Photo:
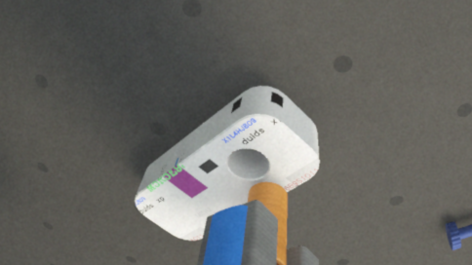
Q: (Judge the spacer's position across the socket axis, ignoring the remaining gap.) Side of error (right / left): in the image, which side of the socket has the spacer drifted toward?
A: Right

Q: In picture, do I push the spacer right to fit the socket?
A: No

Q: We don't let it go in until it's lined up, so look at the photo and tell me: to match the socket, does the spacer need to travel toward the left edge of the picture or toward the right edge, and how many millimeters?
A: Toward the left edge, 7 mm

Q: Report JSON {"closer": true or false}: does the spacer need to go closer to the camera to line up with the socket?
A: {"closer": true}

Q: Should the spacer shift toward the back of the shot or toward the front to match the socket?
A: Toward the front

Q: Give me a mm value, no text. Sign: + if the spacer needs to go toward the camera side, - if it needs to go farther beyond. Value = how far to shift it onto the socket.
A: 11
